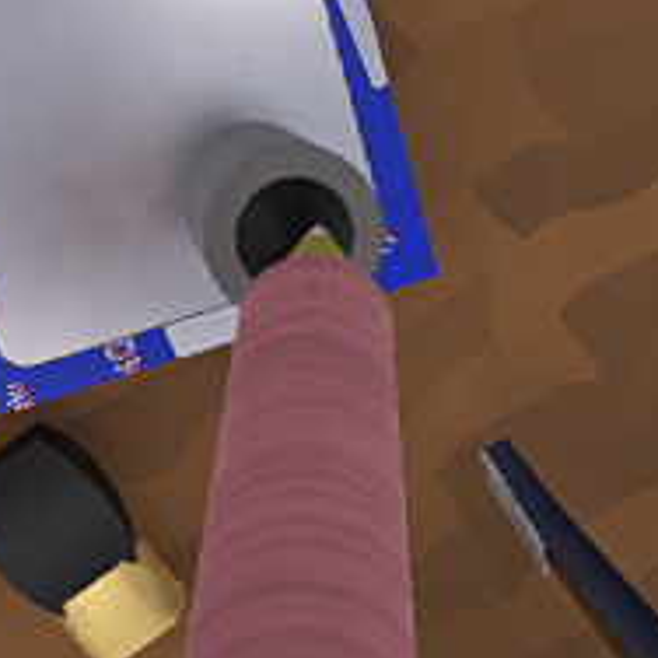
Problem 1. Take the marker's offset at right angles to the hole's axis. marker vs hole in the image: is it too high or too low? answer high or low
high

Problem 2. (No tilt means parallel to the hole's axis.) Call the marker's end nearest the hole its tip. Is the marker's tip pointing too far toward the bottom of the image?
No

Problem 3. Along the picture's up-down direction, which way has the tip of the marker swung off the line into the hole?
Upward

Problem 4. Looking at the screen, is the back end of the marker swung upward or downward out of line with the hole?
downward

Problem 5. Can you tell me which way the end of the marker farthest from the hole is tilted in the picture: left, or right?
Left
